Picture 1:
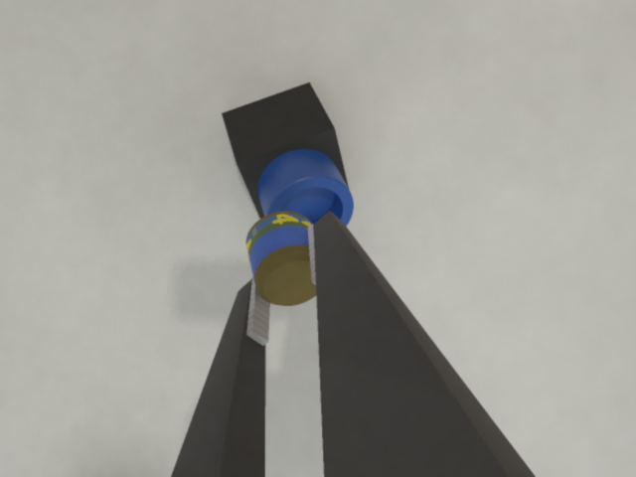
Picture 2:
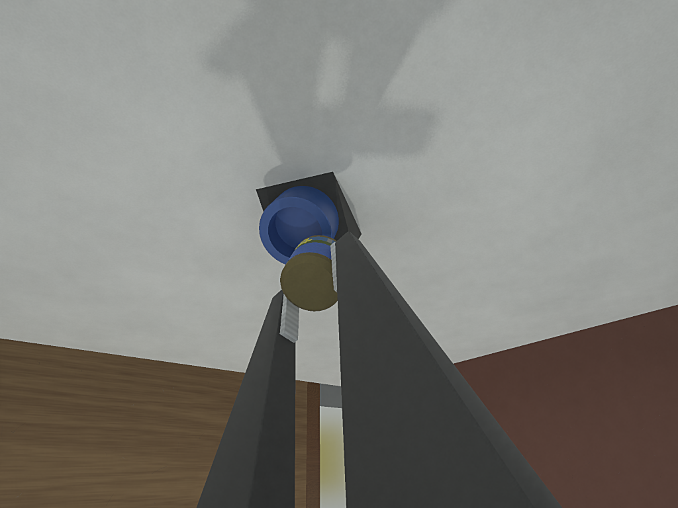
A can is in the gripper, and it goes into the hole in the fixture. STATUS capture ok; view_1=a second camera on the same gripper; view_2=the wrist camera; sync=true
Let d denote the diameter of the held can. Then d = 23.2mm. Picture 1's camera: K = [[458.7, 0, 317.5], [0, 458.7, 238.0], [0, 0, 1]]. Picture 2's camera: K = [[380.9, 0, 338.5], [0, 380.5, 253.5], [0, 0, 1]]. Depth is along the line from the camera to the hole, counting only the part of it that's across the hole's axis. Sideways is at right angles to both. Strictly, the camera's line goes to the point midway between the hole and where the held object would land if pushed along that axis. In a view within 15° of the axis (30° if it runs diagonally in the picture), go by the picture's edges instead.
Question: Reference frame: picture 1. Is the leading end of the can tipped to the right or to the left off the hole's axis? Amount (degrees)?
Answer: 0°
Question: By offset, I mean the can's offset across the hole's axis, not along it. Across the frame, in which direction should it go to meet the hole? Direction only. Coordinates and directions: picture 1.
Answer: right
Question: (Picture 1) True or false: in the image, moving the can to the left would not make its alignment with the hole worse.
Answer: False
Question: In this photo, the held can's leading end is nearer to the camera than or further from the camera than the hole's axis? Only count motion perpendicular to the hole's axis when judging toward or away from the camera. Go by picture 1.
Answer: Nearer
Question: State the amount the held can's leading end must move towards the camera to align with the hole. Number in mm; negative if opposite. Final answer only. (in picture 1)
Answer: -8.8
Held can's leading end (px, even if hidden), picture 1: (279, 235)
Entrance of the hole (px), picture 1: (311, 215)
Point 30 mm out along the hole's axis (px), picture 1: (334, 269)
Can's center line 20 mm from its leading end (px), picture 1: (292, 276)
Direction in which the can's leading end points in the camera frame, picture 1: [-0.26, -0.63, 0.73]
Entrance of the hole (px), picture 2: (294, 233)
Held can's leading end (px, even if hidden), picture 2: (322, 259)
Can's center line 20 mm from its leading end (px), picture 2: (311, 282)
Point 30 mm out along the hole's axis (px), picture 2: (274, 262)
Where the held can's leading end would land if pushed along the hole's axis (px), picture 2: (328, 246)
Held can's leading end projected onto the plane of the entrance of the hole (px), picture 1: (271, 210)
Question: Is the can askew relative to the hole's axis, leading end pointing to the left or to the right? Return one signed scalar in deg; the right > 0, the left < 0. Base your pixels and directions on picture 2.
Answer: 0
